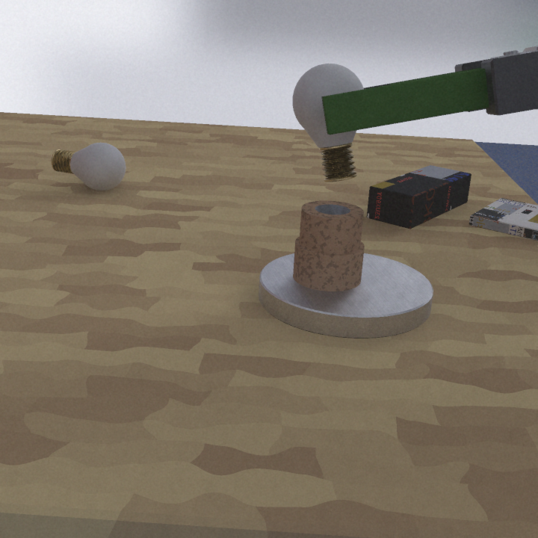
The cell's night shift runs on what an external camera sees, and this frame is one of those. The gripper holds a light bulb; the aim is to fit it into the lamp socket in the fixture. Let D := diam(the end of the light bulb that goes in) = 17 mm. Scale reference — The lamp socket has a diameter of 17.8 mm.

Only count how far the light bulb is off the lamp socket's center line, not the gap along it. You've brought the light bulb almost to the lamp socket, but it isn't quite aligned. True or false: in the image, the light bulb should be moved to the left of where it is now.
True

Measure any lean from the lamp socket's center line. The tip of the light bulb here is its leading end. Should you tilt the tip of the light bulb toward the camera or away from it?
away

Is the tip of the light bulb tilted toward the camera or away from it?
toward

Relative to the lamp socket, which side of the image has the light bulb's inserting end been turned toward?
Right

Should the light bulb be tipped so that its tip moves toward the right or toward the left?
Its tip should move toward the left.
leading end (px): [340, 178]
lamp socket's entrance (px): [332, 209]
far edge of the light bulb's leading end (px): [341, 176]
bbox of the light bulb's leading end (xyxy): [325, 175, 356, 182]
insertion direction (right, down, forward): [-0.05, 0.93, 0.36]
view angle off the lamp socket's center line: 73.4°
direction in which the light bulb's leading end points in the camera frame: [0.17, 0.96, 0.22]
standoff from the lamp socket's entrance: 15.9 mm
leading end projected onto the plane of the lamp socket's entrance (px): [337, 209]
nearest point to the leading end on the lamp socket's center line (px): [335, 178]
